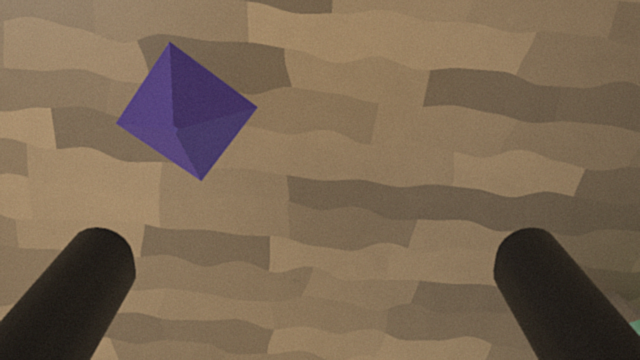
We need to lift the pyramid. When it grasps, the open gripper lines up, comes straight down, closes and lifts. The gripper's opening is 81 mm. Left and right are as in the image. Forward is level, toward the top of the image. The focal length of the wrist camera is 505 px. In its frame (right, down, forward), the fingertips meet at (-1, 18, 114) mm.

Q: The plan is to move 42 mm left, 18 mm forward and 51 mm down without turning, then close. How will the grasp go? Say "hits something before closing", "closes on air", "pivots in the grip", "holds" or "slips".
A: slips
